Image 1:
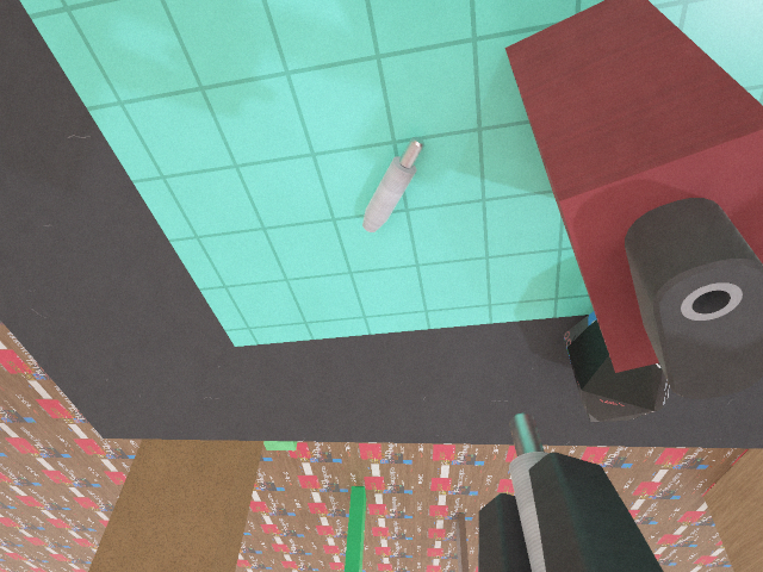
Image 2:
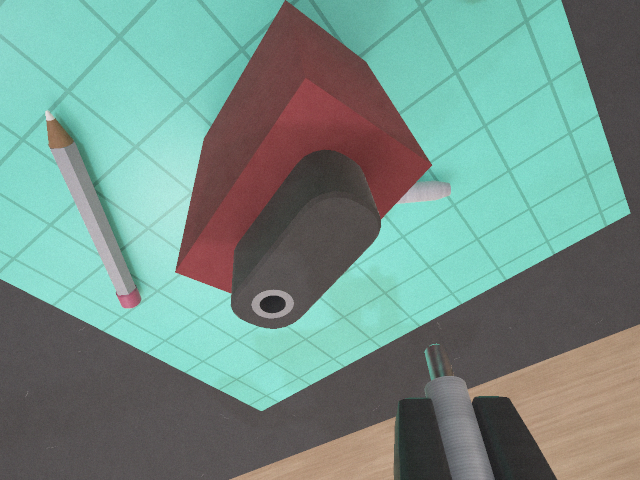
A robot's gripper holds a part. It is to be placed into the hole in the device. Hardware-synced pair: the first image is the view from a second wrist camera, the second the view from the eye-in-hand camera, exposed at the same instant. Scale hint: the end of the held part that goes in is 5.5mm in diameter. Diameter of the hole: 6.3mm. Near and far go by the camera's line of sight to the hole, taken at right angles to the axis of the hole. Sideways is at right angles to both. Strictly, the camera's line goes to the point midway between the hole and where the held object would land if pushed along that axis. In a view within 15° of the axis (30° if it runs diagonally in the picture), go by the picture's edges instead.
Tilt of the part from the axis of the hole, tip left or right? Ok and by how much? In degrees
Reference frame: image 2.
Right, 6°

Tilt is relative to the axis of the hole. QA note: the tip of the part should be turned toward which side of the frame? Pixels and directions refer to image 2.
Left

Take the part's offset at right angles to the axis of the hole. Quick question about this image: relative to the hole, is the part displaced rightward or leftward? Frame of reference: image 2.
It's displaced rightward.

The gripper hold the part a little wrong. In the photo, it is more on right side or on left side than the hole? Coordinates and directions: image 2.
Right side
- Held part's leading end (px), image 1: [521, 418]

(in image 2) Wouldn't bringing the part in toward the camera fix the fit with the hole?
Yes

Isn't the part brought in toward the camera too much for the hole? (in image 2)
No
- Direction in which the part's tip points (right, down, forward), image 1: [-0.01, -0.63, 0.77]
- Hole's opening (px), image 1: [711, 302]
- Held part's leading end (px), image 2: [434, 348]
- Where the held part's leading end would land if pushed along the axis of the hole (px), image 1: [516, 388]
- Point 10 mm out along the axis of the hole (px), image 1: [736, 345]
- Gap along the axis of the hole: 8 mm
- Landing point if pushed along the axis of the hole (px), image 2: [425, 325]
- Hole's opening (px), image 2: [272, 304]
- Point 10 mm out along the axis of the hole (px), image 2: [274, 338]
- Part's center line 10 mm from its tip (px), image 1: [532, 460]
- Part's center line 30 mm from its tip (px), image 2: [467, 473]

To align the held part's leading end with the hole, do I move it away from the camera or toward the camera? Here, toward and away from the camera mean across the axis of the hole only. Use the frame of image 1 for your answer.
Toward

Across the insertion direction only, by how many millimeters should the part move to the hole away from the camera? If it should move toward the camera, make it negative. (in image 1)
-13 mm
